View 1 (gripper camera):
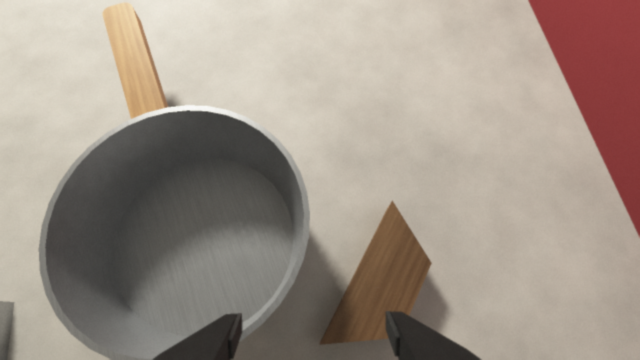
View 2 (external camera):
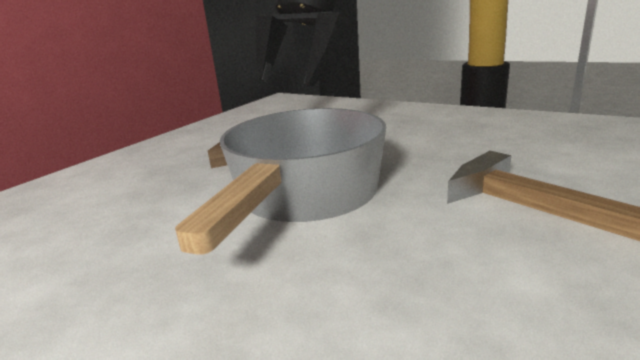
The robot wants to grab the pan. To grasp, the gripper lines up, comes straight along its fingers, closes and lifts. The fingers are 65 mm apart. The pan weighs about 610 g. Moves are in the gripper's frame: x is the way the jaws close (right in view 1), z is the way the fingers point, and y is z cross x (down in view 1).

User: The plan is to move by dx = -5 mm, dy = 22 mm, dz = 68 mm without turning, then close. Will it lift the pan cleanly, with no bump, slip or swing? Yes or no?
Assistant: No

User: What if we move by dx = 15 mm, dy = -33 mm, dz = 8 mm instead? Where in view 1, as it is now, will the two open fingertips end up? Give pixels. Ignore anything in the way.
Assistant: (274, 245) and (415, 243)

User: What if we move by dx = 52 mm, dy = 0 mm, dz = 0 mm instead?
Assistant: (357, 320) and (498, 318)

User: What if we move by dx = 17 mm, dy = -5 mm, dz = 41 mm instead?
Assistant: (285, 273) and (401, 272)

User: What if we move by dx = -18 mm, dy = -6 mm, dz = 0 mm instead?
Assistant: (201, 311) and (345, 309)

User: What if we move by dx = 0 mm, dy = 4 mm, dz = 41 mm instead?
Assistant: (256, 289) and (371, 287)

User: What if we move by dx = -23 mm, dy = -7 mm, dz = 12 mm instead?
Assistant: (197, 295) and (332, 293)

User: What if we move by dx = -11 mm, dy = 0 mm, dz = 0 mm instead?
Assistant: (217, 322) and (360, 320)
